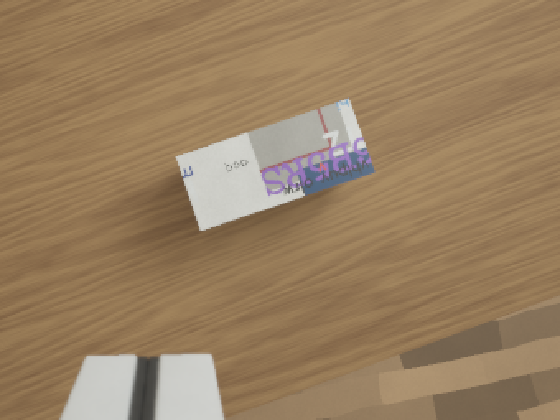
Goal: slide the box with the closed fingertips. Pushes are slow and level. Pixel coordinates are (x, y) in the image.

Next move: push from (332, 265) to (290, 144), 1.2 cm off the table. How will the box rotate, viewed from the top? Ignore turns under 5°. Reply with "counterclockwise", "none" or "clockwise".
counterclockwise
